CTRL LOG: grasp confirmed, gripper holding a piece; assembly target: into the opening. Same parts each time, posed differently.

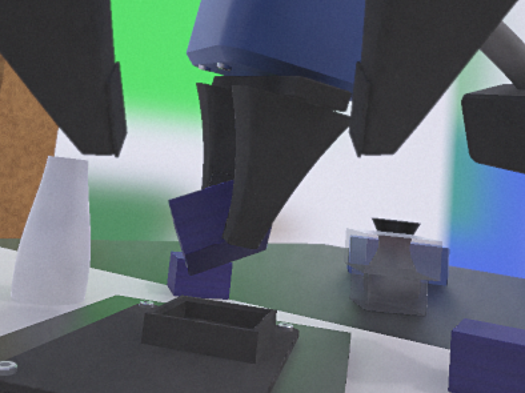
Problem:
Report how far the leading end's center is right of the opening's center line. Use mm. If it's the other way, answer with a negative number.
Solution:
2.5
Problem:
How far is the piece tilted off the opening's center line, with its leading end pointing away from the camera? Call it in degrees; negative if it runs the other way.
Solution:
-22
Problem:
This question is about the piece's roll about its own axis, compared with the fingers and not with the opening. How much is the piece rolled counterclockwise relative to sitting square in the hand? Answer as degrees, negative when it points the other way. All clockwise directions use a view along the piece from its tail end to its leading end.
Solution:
-3
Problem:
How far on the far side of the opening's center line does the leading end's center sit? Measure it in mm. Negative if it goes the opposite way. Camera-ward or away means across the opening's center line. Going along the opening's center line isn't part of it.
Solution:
-2.2
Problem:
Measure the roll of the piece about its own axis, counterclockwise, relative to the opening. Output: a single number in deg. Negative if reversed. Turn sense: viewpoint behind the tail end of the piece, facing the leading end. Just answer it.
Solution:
17
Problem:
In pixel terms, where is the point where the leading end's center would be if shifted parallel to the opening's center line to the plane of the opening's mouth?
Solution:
[222, 313]

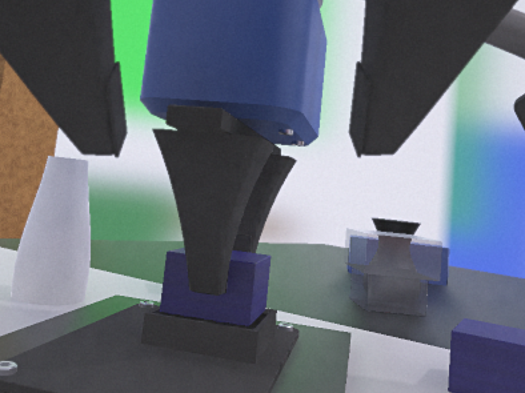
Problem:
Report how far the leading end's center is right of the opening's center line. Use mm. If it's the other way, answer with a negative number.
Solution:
0.0
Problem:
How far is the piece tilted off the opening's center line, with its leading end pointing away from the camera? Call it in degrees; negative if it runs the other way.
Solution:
0
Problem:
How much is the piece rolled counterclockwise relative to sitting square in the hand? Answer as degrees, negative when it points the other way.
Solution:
0
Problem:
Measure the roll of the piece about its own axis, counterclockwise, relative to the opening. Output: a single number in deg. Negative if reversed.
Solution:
0
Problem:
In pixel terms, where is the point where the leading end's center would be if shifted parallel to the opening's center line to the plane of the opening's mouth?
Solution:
[215, 311]

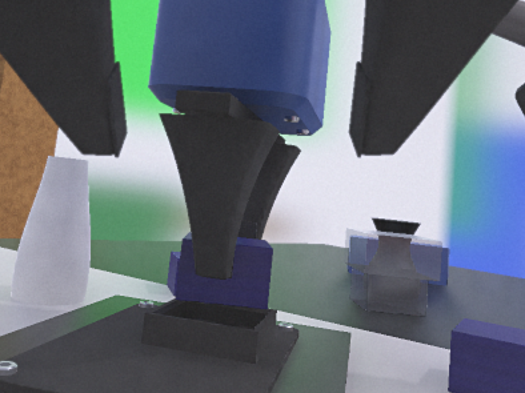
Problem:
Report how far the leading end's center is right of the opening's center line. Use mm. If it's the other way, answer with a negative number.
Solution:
1.6
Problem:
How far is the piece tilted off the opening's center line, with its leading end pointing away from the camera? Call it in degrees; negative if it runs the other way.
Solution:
0
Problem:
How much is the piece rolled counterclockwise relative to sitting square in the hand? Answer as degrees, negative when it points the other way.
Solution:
14
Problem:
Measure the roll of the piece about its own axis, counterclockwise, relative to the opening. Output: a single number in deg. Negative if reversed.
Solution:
14
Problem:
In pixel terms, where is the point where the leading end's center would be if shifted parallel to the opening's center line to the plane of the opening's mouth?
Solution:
[220, 310]

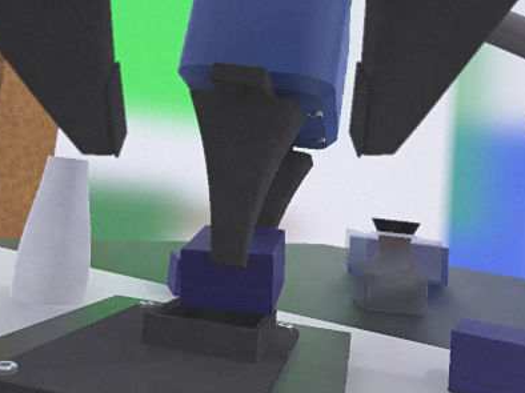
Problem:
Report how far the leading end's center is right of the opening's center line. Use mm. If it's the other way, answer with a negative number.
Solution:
6.6
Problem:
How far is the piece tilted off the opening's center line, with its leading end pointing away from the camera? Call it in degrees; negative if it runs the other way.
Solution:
12
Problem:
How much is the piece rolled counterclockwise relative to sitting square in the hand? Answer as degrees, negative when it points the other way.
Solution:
-1
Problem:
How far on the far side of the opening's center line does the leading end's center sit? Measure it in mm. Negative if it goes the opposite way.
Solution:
-0.4
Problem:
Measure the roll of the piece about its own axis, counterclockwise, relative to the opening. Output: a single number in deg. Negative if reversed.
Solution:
1
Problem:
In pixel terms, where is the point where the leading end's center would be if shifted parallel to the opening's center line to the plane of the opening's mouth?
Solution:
[233, 313]

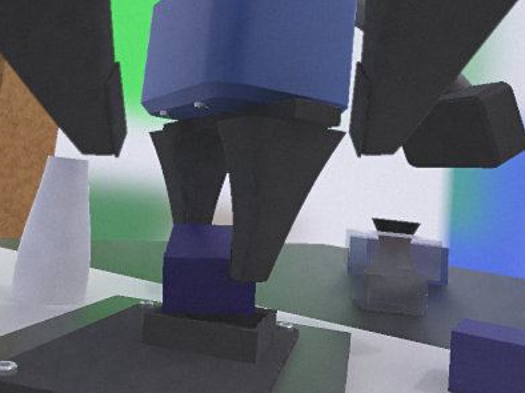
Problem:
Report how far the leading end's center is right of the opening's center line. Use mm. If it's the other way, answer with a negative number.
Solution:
-2.6
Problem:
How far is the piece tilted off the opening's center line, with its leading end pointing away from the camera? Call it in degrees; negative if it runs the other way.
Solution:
17
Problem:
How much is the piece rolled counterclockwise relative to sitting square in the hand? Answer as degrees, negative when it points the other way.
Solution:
-27
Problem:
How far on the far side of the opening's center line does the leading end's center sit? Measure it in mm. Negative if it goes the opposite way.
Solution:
3.5
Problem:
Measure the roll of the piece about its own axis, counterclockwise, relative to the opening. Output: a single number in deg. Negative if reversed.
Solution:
14
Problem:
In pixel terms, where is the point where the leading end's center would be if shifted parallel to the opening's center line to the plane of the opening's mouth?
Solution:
[208, 308]

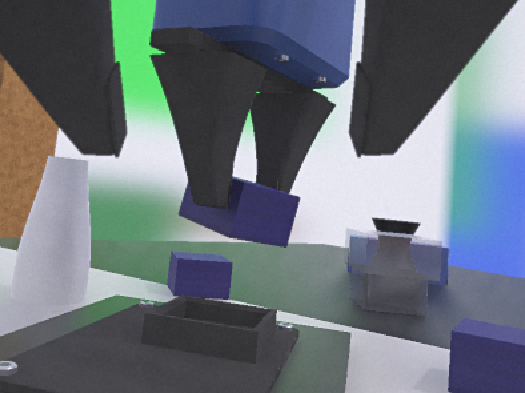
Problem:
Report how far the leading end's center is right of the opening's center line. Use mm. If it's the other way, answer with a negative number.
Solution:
2.8
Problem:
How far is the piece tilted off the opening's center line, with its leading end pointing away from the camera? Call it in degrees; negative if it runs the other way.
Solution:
3
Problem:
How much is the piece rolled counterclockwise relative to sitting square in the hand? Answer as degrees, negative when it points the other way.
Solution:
-16
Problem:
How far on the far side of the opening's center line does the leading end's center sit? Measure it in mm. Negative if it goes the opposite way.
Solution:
13.1
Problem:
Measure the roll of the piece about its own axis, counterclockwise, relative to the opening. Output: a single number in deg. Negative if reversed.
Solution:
-34
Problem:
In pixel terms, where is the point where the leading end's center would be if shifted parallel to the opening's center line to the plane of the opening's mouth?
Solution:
[224, 304]

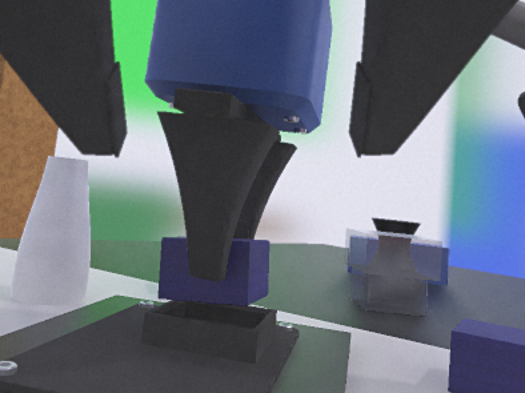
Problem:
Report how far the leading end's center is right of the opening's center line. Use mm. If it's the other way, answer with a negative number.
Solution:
-0.5
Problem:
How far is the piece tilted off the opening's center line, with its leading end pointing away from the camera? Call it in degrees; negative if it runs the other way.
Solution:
-3
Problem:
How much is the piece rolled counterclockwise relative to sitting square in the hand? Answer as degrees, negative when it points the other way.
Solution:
-4
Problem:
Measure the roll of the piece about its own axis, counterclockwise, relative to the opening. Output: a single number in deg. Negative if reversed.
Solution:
-3
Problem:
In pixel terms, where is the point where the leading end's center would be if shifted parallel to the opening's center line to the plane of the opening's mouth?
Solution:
[214, 312]

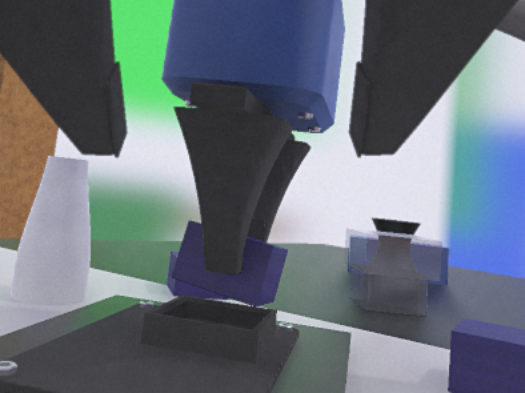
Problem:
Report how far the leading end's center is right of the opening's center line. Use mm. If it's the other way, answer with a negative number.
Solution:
2.5
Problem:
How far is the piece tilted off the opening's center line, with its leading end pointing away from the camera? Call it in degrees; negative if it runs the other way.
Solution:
-3
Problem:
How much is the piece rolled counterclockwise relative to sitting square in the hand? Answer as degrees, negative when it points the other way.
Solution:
-3
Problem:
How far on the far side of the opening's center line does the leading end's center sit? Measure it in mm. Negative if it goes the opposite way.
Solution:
0.2
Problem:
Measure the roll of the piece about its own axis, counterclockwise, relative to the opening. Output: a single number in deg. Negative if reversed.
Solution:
-3
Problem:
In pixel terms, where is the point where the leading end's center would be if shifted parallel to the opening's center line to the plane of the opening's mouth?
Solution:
[222, 312]
